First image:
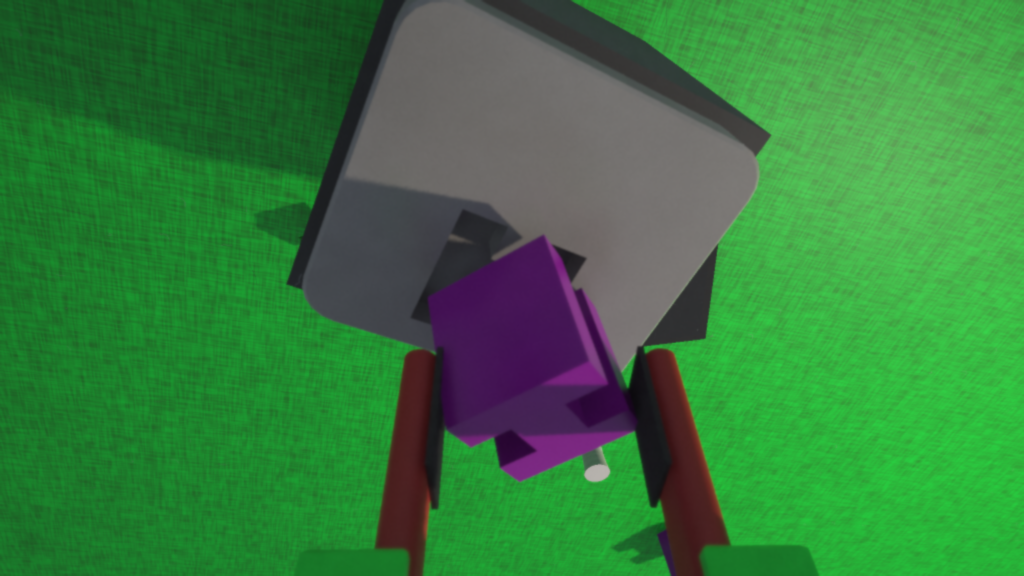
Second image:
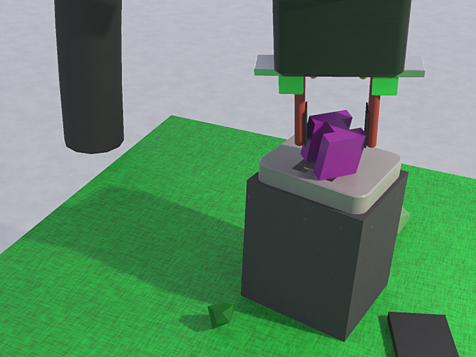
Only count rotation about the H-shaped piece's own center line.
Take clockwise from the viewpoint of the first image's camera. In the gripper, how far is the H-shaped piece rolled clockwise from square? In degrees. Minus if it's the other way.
-29
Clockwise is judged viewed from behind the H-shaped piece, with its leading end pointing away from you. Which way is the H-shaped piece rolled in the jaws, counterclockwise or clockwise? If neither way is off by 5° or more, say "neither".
Counterclockwise
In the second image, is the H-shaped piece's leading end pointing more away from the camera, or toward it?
Away
